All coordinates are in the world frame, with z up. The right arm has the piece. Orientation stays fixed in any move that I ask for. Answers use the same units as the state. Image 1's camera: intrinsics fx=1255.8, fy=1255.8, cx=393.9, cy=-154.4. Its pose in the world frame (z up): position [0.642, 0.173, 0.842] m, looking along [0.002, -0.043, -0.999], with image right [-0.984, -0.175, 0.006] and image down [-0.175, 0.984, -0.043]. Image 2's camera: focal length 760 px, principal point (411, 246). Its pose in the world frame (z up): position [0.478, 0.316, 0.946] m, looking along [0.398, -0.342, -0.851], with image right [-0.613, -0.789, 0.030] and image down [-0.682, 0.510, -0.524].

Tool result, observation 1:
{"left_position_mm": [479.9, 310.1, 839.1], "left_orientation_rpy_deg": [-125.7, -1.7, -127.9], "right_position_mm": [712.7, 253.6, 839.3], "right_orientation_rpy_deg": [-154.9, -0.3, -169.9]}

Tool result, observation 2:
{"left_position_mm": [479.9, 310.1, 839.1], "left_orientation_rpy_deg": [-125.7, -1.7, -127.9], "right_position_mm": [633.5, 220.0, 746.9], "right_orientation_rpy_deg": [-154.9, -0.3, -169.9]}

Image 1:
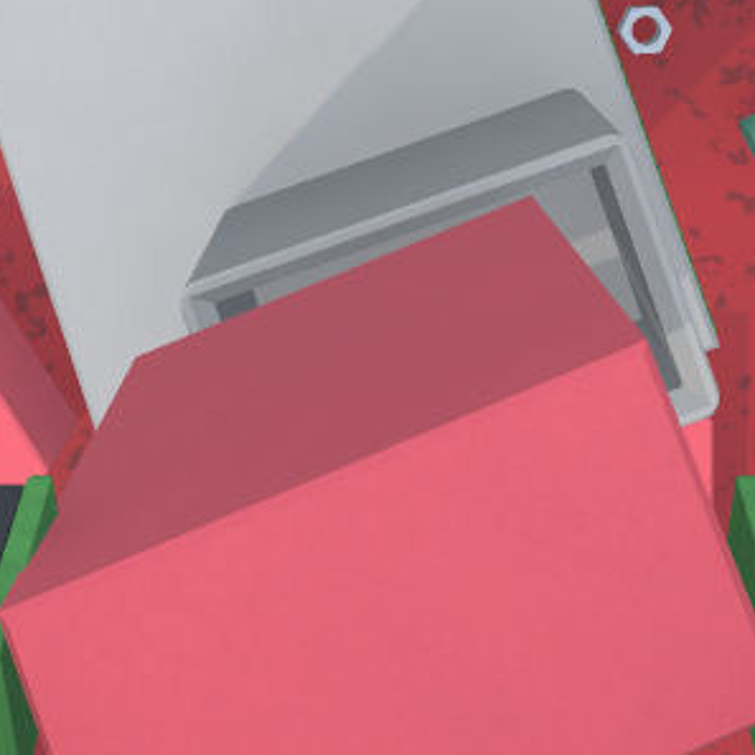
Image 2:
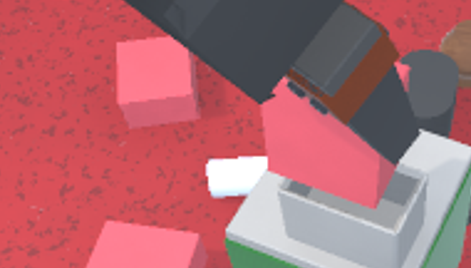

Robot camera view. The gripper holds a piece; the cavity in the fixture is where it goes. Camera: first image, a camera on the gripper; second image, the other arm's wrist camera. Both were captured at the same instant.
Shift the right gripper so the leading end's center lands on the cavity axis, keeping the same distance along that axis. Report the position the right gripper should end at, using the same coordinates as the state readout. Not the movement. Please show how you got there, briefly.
Now at [633.5, 220.0, 746.9]
Move by [-7.1, -3.5, 0.0]
x: 633.5 - 7.1 = 626.4
y: 220.0 - 3.5 = 216.5
z: 746.9 + 0.0 = 746.9
=> [626.4, 216.5, 746.9]
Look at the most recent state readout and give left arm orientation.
[-125.7, -1.7, -127.9]
